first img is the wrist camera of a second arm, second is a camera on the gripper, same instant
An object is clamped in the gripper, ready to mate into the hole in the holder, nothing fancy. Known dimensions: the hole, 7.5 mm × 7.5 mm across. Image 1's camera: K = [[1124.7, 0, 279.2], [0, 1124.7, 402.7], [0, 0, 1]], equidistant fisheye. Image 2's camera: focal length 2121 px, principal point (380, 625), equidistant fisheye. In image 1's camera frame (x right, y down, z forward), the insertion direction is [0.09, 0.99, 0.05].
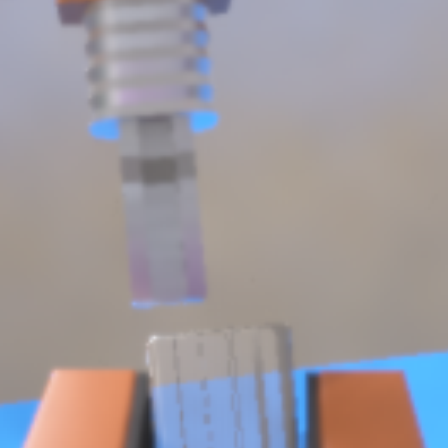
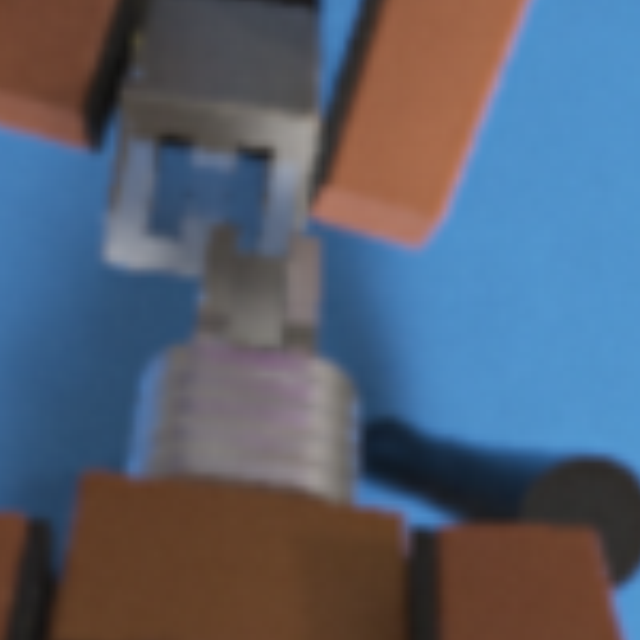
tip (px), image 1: (169, 302)
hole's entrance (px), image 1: (214, 331)
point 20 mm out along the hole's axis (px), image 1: (195, 118)
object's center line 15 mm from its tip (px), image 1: (155, 148)
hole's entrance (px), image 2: (208, 193)
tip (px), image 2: (257, 275)
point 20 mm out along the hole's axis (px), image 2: (187, 355)
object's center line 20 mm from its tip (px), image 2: (243, 450)
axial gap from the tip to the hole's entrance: 3.2 mm
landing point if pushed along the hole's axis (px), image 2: (259, 252)
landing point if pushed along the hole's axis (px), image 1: (172, 335)
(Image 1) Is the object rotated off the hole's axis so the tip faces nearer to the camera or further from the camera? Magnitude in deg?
0 deg
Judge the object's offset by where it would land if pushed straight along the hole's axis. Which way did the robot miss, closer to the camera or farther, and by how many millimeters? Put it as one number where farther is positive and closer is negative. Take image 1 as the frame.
+3.5 mm
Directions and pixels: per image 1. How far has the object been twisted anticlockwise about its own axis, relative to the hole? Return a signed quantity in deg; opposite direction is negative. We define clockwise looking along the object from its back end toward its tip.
0
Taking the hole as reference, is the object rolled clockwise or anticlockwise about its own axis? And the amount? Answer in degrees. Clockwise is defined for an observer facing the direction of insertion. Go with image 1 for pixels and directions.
0 deg
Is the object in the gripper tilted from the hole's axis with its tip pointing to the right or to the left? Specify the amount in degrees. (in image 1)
0 deg
